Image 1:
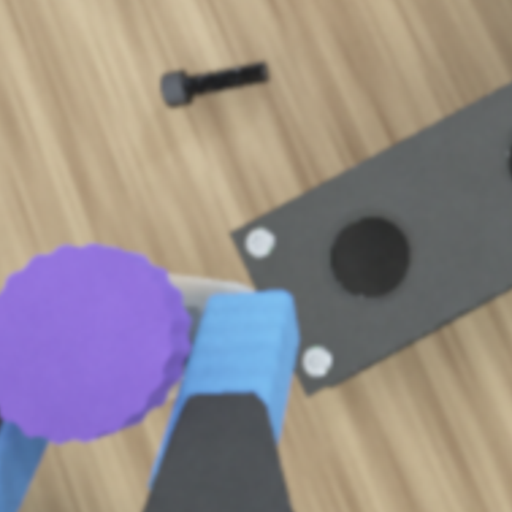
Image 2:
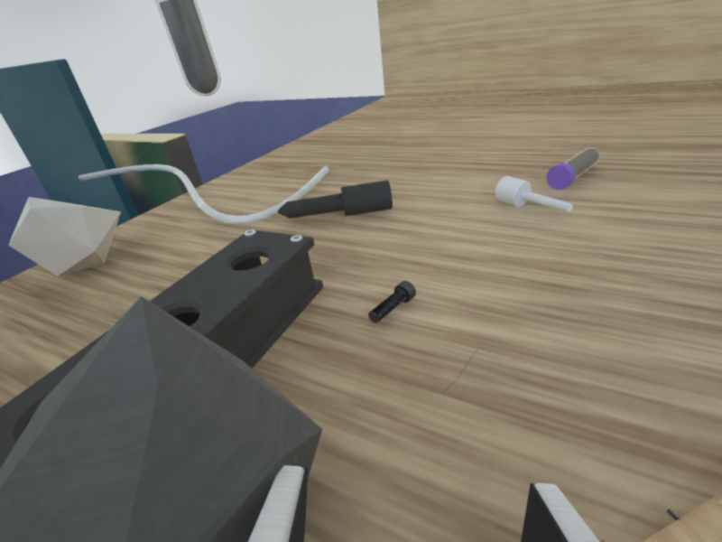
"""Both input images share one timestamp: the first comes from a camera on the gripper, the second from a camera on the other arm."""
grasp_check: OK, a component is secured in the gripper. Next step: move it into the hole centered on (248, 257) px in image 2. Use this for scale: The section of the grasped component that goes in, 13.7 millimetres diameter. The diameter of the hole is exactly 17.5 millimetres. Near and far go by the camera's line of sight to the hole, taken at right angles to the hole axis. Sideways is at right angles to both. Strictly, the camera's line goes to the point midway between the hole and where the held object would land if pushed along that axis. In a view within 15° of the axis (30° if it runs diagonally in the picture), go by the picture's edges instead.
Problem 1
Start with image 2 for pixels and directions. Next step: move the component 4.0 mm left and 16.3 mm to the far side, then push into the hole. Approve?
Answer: Not yet. That move goes the wrong way. Tilt the component's back end 3° right, pivoting on its tip. Shift the component 4.0 mm left and 16.3 mm to the near side. Then push it straight in.
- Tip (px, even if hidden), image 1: (236, 331)
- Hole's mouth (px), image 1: (368, 256)
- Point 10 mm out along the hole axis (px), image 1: (361, 253)
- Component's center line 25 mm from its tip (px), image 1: (183, 335)
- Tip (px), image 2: (208, 95)
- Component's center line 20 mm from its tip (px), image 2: (188, 37)
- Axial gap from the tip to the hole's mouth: 65.6 mm
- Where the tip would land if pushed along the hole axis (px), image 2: (252, 240)
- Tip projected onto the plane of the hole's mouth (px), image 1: (328, 326)
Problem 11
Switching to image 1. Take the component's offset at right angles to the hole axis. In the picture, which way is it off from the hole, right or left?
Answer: left
